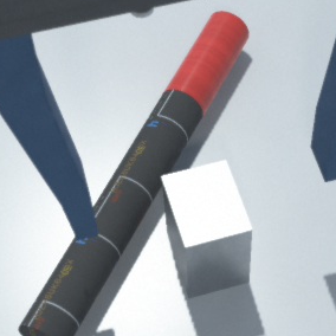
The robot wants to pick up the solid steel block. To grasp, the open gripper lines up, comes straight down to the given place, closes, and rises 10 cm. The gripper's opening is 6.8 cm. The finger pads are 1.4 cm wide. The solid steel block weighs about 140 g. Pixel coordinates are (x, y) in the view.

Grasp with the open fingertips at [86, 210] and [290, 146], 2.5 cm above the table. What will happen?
It's held firmly, and lifts cleanly.
